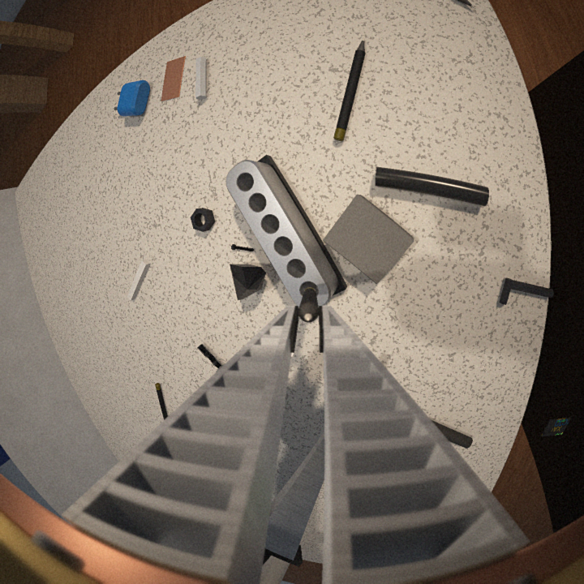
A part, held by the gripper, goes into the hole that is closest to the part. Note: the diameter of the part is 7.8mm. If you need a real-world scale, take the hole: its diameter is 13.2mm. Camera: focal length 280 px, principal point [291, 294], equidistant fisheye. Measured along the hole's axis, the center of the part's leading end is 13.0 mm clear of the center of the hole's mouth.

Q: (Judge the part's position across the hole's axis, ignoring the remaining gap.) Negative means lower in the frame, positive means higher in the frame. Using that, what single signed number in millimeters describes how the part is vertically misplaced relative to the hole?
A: +3.2 mm
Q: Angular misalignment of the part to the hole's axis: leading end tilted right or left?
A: left
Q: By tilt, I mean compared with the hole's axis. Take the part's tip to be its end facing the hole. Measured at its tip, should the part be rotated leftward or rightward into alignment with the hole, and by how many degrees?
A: Rightward, 15.0°
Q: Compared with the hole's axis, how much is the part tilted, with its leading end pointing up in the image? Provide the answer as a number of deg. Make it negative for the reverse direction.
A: -14.6
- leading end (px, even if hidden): [309, 293]
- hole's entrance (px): [309, 290]
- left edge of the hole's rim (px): [300, 289]
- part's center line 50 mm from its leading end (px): [309, 302]
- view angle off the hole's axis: 24.8°
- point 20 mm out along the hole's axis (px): [300, 300]
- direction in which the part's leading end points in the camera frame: [0.07, -0.09, 0.99]
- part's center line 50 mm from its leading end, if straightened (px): [281, 325]
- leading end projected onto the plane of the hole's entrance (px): [315, 287]
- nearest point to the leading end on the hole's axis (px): [303, 296]
